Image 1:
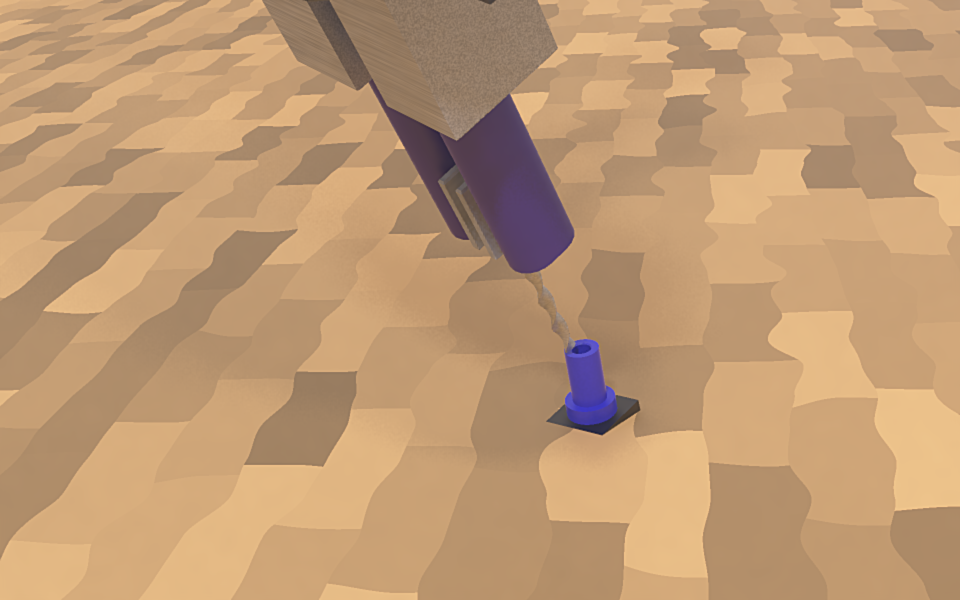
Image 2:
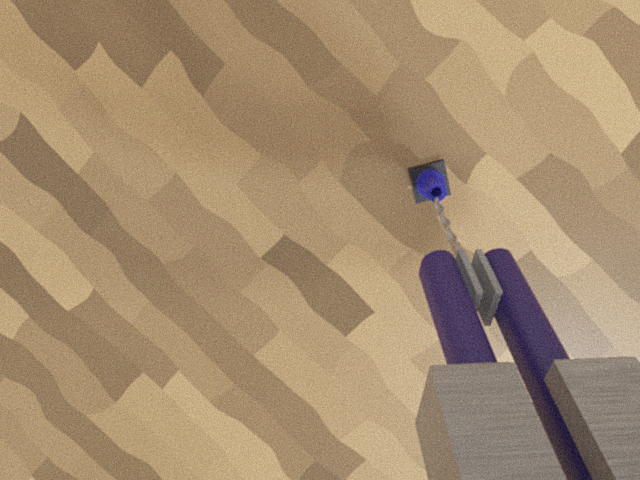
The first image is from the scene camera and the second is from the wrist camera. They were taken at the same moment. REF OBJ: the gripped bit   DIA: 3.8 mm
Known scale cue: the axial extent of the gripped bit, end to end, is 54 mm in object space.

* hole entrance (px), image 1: (581, 348)
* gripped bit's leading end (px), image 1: (569, 347)
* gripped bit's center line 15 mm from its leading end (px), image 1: (549, 307)
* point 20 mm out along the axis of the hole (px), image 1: (568, 276)
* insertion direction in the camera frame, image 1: [0.18, 0.87, 0.46]
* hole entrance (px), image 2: (436, 192)
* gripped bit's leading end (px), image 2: (436, 200)
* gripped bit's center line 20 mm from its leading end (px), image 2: (448, 229)
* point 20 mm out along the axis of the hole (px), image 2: (445, 205)
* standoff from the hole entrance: 1.8 mm
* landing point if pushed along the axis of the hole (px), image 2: (435, 199)
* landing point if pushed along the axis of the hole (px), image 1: (571, 353)

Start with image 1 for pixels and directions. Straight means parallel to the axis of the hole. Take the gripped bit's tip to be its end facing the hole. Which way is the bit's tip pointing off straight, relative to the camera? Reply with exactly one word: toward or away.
away

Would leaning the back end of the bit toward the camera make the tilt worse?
Yes

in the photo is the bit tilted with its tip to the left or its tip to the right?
right

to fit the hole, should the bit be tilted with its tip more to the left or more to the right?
left

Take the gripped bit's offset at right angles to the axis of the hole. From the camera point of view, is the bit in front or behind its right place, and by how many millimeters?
In front, 1.7 mm

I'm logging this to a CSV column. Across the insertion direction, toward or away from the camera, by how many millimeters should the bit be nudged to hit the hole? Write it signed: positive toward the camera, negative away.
-1.7
